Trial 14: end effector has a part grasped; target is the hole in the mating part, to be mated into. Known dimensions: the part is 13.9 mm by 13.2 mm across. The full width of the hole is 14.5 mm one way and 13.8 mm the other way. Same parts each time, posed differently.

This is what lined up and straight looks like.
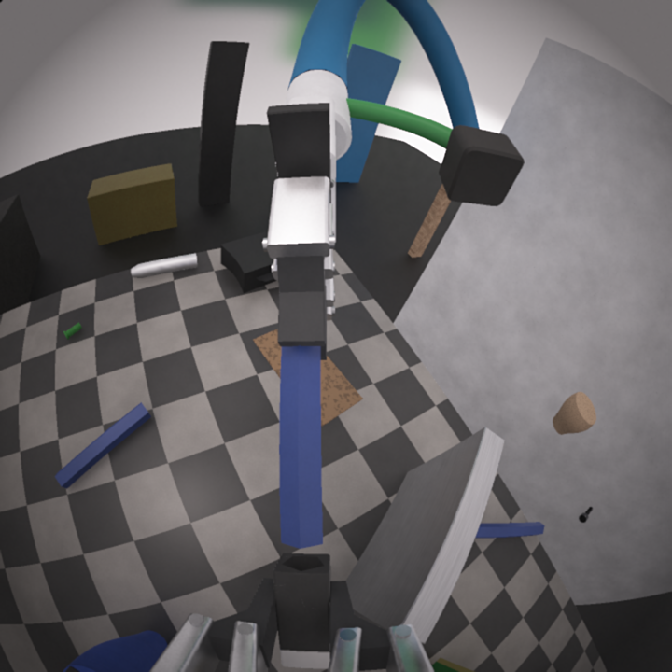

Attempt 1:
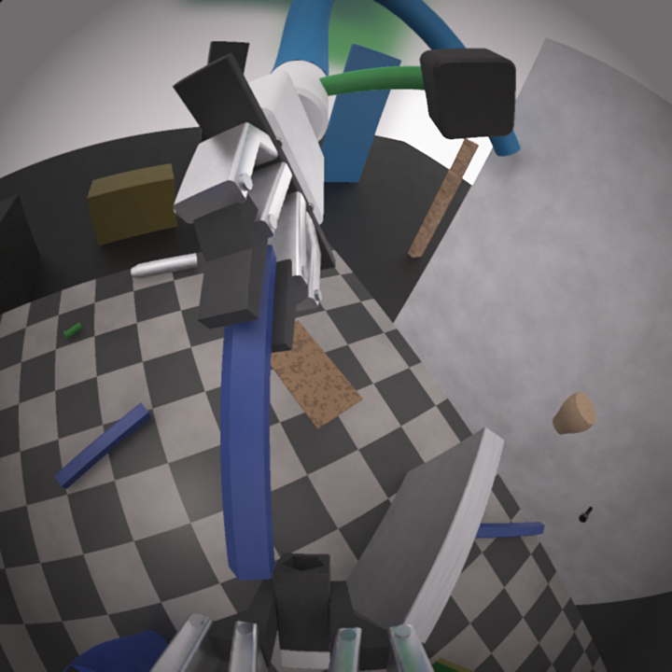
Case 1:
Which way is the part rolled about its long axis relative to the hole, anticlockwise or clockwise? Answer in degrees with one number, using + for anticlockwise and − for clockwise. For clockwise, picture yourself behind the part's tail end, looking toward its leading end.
-16

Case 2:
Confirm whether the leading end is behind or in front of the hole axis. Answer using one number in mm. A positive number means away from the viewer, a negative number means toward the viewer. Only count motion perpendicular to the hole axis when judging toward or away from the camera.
-16
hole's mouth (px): (303, 562)
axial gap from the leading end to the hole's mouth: 5 mm

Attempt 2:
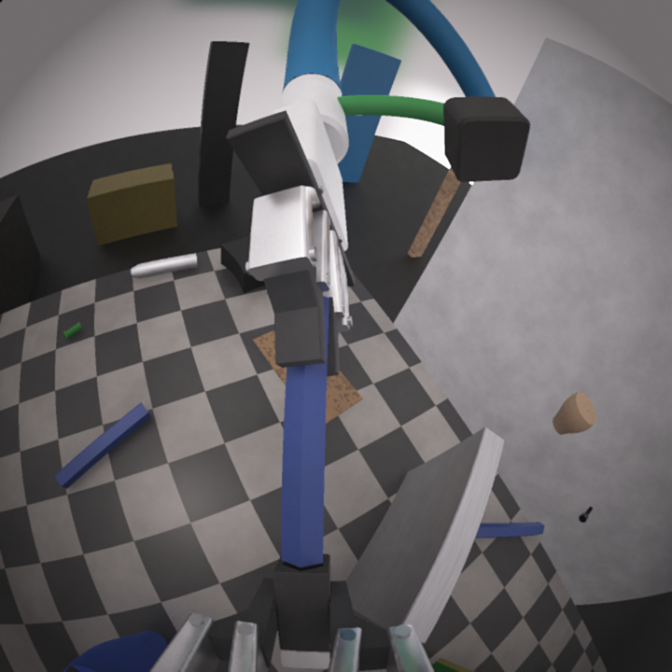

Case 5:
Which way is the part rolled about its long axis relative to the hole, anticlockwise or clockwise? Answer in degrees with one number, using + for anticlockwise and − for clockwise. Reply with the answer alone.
-1

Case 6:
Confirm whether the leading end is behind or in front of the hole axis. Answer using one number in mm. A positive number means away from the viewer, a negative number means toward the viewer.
0
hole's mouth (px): (303, 562)
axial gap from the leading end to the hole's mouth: 1 mm

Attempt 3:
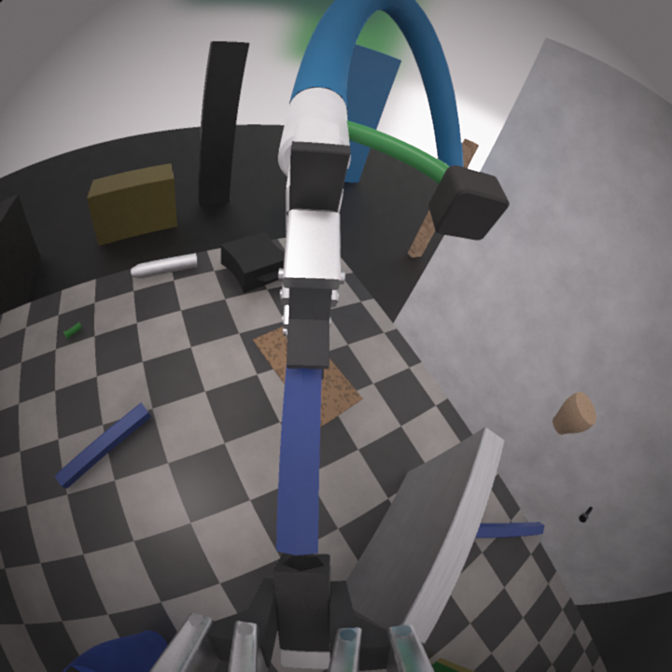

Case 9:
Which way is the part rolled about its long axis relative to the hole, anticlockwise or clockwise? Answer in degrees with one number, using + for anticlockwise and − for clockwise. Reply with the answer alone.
+2

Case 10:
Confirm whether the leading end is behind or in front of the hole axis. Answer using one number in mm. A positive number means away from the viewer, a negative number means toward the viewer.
0
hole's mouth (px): (303, 562)
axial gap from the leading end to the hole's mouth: 5 mm

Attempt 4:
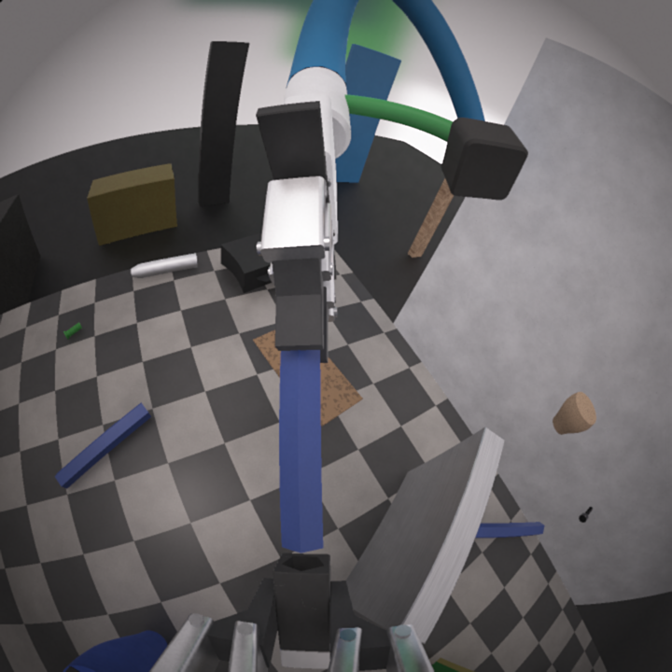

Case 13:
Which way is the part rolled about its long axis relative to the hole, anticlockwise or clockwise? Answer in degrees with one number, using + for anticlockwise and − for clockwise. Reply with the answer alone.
0

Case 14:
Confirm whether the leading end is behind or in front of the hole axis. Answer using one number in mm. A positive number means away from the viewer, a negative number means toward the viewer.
0
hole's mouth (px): (303, 562)
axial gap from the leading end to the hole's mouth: 7 mm

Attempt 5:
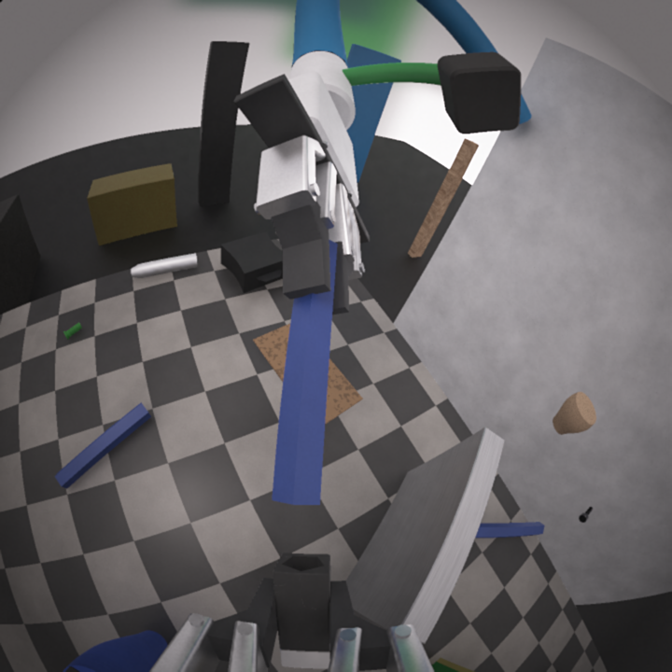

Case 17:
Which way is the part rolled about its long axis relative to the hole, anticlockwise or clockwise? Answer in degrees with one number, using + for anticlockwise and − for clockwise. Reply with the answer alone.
-1

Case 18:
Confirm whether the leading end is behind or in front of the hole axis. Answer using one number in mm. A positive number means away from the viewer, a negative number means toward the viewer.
-13
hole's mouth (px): (303, 562)
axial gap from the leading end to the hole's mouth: 26 mm

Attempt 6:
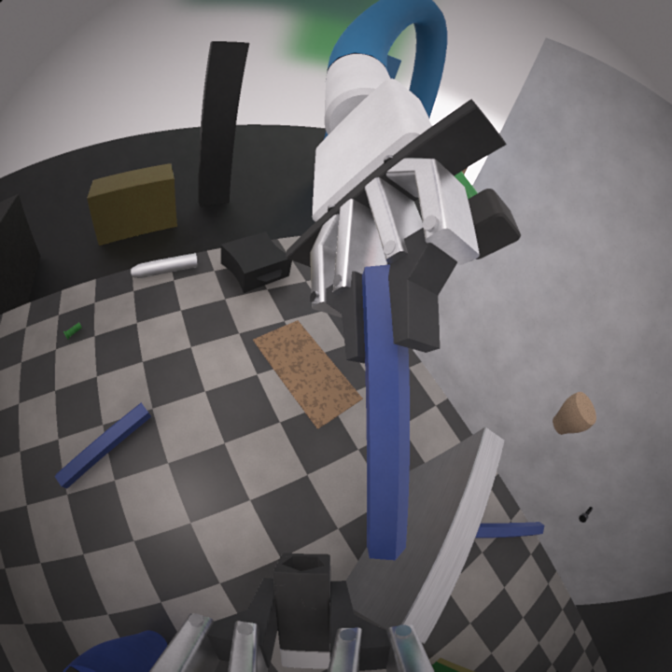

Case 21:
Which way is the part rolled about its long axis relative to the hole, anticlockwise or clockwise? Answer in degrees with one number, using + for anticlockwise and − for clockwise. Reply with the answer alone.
+19

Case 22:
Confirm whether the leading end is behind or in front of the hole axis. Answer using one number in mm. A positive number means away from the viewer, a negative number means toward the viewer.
+1
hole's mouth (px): (303, 562)
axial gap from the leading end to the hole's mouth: 4 mm

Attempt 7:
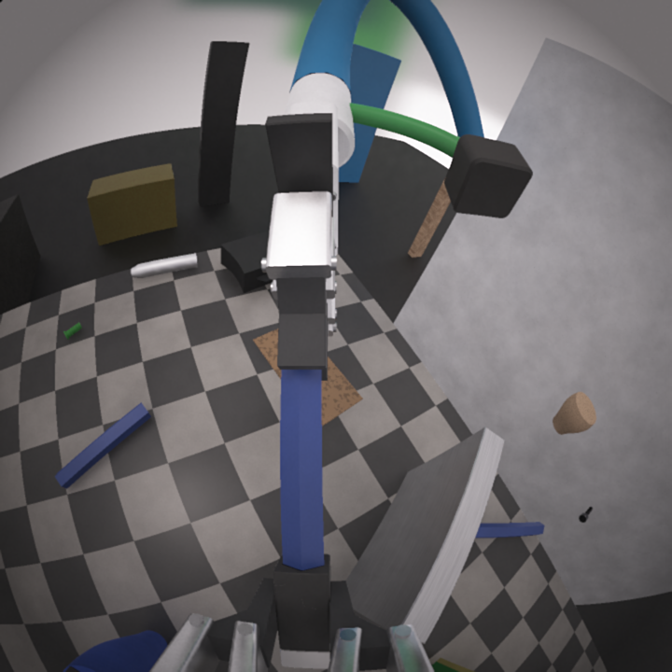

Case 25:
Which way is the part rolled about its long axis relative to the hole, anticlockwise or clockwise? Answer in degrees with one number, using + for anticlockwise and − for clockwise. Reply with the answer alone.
0
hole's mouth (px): (303, 562)
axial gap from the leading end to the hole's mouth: 0 mm
